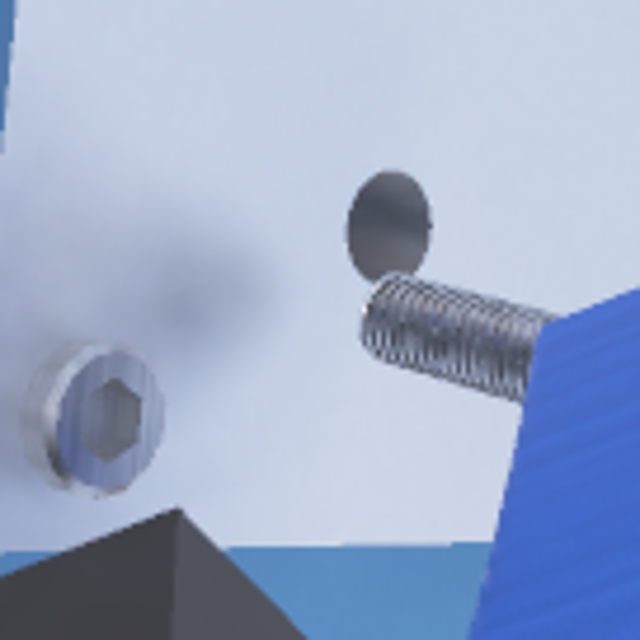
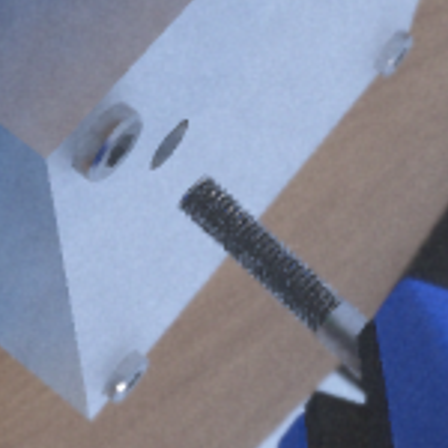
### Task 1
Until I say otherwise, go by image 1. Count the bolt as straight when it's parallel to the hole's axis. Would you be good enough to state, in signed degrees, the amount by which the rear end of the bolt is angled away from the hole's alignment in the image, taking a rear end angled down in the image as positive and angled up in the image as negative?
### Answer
+5.8°
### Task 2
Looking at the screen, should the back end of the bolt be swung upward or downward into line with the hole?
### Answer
upward
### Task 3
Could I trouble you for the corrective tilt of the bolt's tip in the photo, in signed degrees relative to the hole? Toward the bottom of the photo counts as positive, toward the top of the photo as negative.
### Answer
+5.8°
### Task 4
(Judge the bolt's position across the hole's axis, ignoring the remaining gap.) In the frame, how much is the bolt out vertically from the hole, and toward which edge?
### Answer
4 mm, toward the bottom edge
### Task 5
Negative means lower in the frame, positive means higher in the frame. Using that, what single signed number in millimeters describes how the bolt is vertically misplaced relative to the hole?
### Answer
-4 mm
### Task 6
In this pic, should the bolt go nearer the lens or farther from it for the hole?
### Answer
Farther
